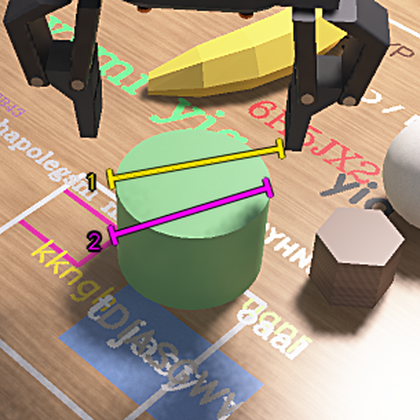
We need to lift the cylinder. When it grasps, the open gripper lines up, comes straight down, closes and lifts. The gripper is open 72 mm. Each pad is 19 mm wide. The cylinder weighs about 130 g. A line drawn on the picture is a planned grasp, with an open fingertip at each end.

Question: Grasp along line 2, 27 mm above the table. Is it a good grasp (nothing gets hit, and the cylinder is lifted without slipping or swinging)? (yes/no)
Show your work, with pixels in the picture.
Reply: Open fingertips: (112, 235) and (268, 187)
Way in: clear.
The fingers overlap it by 18 mm from their tips.
Width at the pads: 63 mm
Once gripped, the pads press on it head-on.
Weight: about 130 g
Center of mass: (191, 218), 0 mm horizontally from the middle of where it's gripped
The pads can hold that.
Answer: yes
